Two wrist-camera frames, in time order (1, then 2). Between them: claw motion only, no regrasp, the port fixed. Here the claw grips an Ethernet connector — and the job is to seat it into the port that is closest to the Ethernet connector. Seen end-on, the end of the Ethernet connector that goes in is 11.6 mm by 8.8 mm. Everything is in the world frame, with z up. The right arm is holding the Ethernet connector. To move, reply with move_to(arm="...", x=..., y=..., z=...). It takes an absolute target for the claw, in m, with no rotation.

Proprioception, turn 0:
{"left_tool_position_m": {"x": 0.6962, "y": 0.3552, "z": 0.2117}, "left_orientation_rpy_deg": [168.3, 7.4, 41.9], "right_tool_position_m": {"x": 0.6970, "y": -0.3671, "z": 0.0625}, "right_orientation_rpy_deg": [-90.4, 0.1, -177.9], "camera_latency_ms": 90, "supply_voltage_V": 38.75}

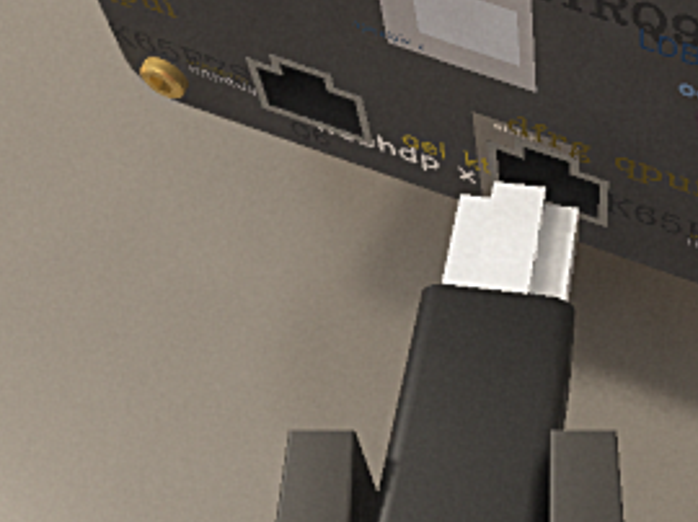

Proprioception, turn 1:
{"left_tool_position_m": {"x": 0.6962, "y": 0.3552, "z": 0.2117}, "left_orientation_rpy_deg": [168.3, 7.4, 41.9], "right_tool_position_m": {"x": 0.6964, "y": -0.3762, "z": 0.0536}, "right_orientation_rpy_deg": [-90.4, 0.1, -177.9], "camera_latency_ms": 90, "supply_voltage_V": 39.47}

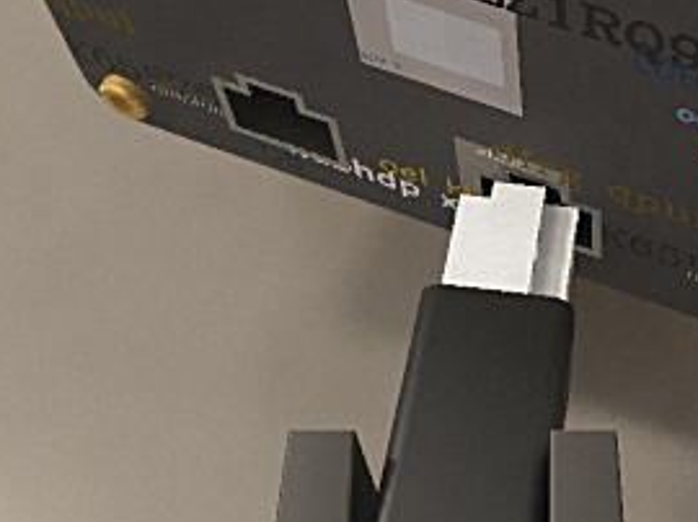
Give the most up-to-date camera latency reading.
90 ms

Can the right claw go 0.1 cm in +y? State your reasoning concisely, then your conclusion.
Now at {"x": 0.6964, "y": -0.3762, "z": 0.0536}
Move by {"x": 0.0000, "y": 0.0010, "z": 0.0000}
x: 0.6964 + 0.0000 = 0.6964
y: -0.3762 + 0.0010 = -0.3752
z: 0.0536 + 0.0000 = 0.0536
Final answer: move_to(arm="right", x=0.6964, y=-0.3752, z=0.0536)
